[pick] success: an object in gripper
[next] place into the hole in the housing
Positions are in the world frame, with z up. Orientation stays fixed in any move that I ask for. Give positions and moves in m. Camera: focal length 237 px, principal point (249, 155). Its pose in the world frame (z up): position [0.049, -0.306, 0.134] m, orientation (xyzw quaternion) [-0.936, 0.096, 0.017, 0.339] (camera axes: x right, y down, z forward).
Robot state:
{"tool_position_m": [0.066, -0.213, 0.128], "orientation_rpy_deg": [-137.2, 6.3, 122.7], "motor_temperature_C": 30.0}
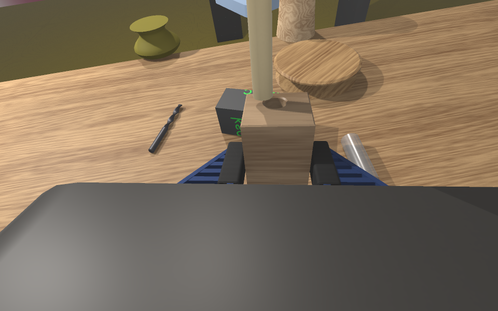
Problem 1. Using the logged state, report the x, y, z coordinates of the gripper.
[0.066, -0.213, 0.128]
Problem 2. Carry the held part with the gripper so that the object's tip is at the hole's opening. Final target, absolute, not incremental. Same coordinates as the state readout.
[0.071, -0.214, 0.124]
